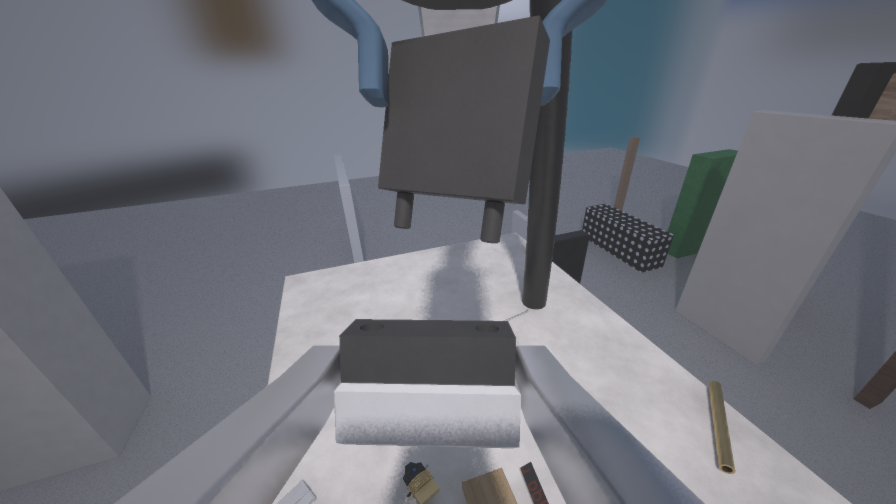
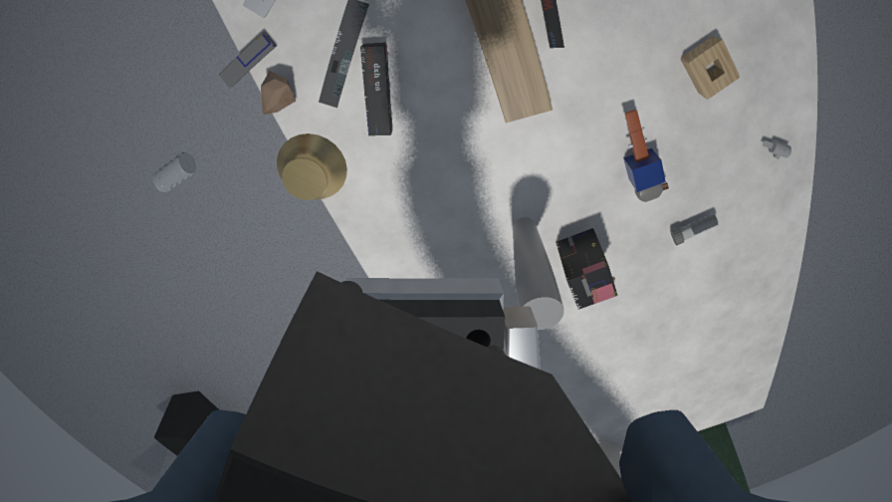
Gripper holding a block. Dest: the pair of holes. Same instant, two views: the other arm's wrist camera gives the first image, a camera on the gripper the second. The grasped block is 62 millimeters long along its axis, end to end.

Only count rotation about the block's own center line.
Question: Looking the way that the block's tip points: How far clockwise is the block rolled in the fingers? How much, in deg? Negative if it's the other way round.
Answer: 28
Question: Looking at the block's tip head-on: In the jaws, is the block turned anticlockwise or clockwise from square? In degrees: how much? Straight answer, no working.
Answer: anticlockwise, 28 degrees
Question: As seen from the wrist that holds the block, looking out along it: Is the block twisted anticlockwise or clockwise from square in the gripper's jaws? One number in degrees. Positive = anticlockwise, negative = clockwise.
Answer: -28
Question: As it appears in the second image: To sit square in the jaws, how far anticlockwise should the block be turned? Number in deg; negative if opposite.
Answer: 28
